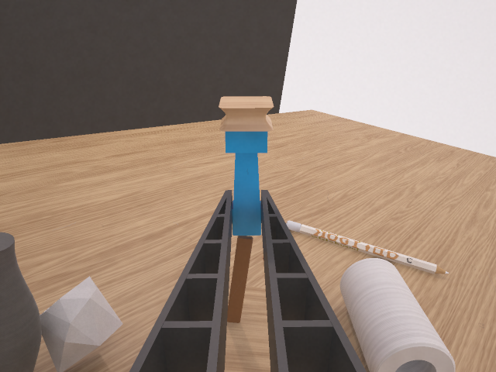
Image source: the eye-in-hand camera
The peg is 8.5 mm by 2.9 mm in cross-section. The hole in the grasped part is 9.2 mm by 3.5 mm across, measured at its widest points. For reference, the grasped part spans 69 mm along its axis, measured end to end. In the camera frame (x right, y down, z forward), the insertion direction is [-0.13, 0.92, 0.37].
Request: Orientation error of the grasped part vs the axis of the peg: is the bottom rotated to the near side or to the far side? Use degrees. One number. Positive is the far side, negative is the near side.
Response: 4.7
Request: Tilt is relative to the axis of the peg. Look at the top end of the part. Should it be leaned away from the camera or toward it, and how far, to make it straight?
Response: Away from the camera, 4.7 degrees
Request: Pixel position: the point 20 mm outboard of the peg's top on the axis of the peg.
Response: (250, 202)
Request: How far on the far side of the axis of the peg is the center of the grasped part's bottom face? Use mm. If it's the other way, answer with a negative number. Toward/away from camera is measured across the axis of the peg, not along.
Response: 0.2
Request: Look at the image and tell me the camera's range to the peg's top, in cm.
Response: 20.2 cm
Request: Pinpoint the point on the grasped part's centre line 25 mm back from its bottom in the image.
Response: (246, 188)
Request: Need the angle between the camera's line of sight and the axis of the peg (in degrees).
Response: 60.5
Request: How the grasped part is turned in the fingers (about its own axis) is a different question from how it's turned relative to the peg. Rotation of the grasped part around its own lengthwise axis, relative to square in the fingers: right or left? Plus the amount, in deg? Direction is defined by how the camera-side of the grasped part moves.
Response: 0.0°
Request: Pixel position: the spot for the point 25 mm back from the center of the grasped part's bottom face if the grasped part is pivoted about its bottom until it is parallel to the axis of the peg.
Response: (253, 187)
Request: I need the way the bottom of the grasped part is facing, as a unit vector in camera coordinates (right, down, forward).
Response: [0.00, 0.90, 0.44]
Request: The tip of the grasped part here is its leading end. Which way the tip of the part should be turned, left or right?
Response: It should be turned to the left.
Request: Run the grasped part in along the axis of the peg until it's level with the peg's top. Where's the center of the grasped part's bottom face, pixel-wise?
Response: (246, 236)
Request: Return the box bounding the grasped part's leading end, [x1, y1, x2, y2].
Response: [232, 226, 261, 235]
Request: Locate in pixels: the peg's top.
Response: (245, 236)
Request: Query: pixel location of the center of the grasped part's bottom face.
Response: (246, 230)
